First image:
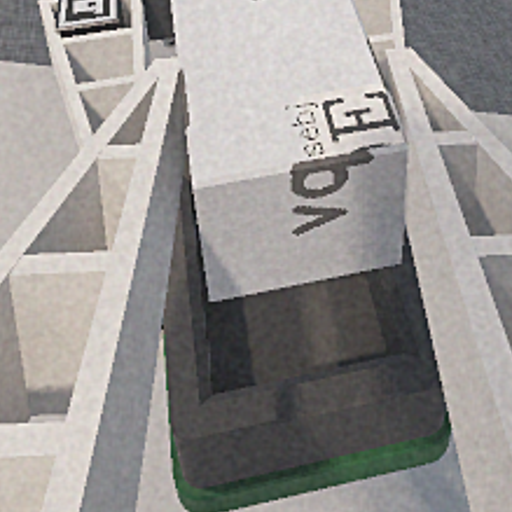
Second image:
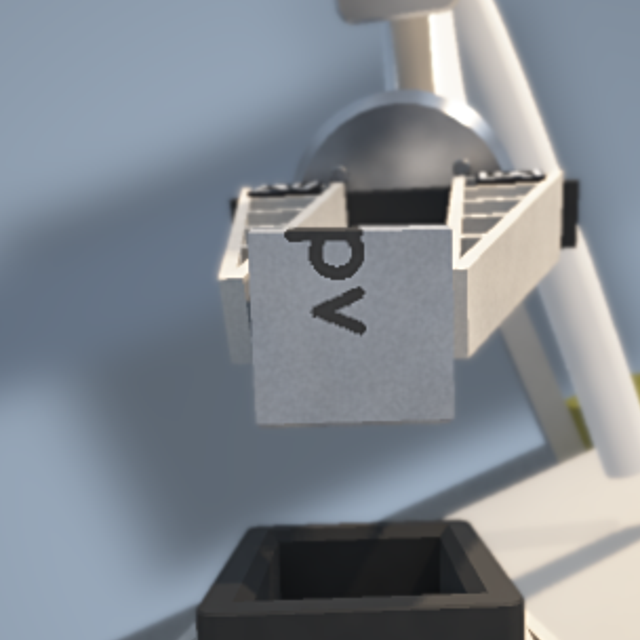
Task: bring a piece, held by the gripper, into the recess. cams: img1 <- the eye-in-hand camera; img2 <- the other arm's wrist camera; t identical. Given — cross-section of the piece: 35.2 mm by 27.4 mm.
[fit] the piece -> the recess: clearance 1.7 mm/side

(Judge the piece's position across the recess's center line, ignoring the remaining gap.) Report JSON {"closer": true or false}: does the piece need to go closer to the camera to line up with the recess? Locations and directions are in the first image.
{"closer": false}
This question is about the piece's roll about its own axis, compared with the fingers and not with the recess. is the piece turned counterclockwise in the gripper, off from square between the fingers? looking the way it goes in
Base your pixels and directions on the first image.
yes
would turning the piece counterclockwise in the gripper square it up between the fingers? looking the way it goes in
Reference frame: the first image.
no
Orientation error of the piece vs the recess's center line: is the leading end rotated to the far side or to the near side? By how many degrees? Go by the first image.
0°
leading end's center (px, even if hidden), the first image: (283, 178)
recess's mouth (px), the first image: (285, 252)
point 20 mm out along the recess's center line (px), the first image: (282, 182)
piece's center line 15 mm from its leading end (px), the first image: (280, 115)
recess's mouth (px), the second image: (359, 555)
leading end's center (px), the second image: (355, 416)
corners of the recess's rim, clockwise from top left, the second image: (277, 531), (439, 526), (471, 588), (248, 596)
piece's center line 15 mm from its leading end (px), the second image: (352, 322)
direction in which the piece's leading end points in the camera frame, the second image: [0.02, 0.99, 0.12]
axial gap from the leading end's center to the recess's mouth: 22.7 mm
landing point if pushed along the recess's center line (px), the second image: (359, 553)
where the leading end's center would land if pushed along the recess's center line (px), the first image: (287, 259)
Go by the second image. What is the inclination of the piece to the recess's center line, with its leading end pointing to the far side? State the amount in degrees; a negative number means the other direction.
0
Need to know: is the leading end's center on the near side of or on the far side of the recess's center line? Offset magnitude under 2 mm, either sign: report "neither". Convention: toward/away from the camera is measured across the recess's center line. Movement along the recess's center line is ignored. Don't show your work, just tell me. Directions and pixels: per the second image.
neither
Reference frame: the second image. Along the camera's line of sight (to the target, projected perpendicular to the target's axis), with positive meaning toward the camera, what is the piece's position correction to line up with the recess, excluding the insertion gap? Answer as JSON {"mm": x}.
{"mm": 1.2}
